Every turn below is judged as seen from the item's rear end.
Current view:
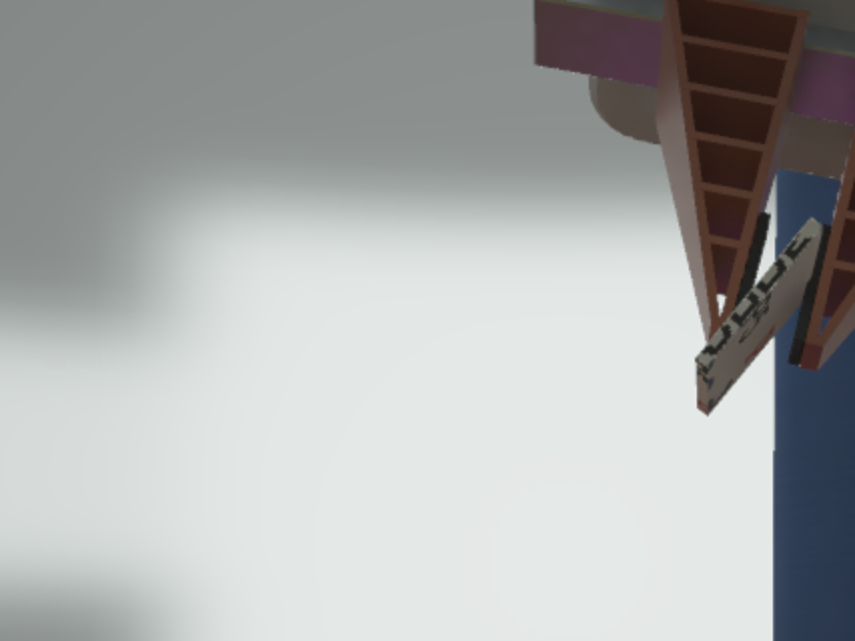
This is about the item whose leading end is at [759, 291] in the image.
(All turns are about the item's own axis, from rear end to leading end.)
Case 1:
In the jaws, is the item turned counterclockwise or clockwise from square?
Counterclockwise
